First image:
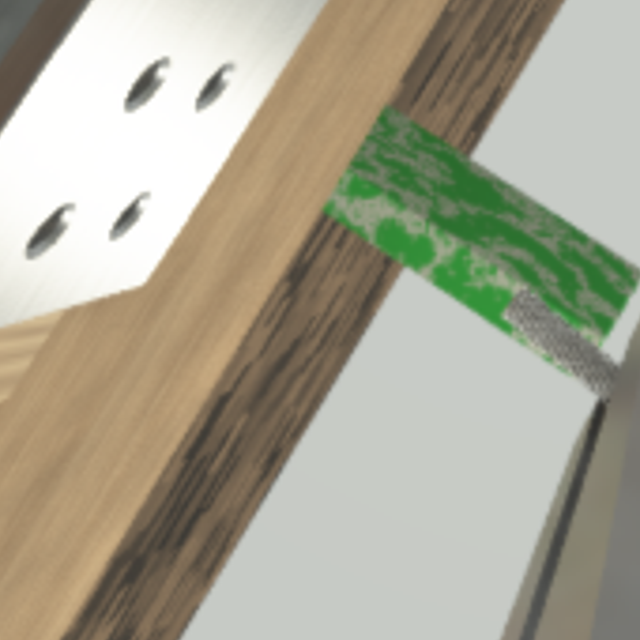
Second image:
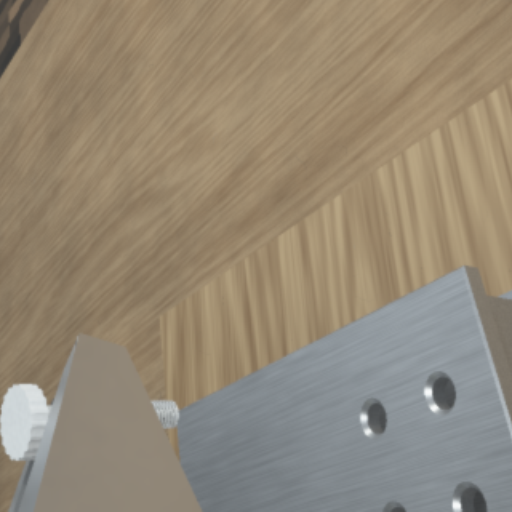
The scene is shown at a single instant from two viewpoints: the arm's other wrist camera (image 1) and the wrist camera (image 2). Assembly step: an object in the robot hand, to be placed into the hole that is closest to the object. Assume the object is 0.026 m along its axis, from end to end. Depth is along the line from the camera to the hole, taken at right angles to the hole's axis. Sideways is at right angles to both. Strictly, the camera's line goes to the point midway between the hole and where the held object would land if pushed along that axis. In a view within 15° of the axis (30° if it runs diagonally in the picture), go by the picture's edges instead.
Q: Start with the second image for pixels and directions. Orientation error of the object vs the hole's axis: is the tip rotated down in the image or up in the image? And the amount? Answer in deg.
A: 6.0° up
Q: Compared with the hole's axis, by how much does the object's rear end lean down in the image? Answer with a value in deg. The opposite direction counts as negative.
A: 6.0
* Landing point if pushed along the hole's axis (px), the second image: (379, 433)
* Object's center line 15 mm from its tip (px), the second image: (87, 418)
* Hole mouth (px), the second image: (373, 418)
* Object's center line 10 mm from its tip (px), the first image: (589, 365)
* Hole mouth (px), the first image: (215, 86)
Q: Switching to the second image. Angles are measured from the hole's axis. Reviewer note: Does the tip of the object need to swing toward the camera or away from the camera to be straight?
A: The tip needs to swing 6.3° toward the camera.
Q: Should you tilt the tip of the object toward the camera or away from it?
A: toward
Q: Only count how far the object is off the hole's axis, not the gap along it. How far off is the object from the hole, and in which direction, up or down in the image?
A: 2.2 mm down
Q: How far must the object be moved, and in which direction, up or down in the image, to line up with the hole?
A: 2.2 mm up
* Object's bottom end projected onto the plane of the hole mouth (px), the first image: (201, 93)
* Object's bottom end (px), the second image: (171, 414)
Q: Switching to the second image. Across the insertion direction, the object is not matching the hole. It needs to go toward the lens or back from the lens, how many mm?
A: Back from the lens, 1.5 mm.
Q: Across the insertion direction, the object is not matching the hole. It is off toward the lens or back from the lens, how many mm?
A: Toward the lens, 1.5 mm.
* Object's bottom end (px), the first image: (514, 301)
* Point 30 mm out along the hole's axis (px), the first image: (441, 237)
